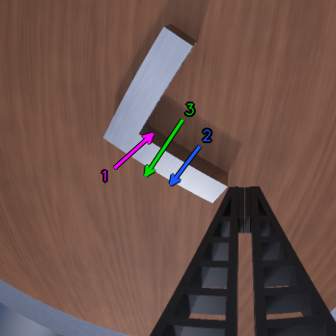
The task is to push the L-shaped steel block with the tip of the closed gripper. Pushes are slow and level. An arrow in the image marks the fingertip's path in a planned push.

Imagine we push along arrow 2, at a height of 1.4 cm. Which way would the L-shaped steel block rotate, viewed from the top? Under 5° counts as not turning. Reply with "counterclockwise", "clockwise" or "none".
clockwise
